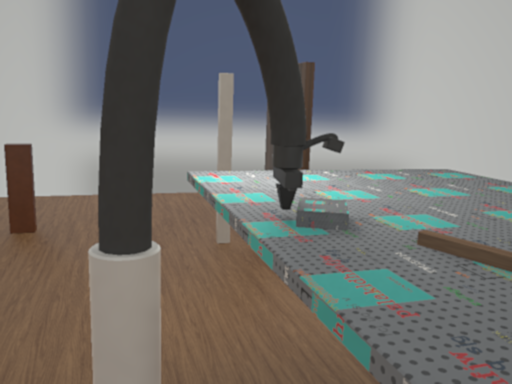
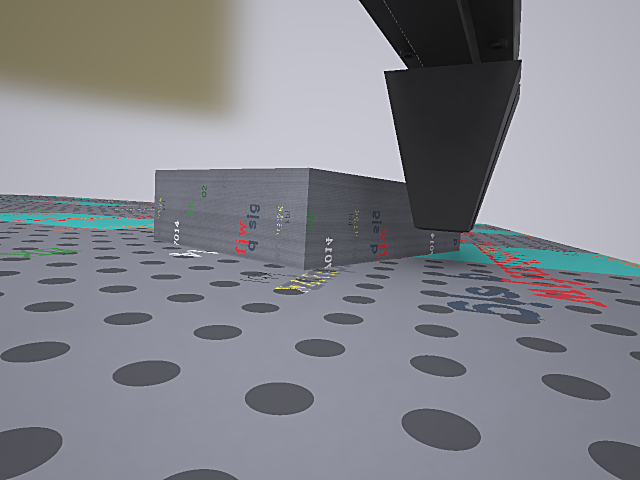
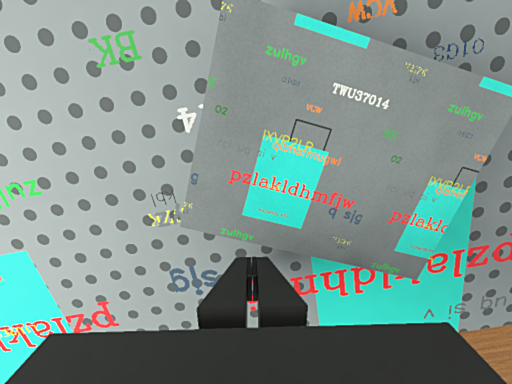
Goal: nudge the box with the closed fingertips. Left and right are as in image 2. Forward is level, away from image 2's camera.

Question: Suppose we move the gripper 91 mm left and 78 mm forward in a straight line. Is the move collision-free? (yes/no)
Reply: no
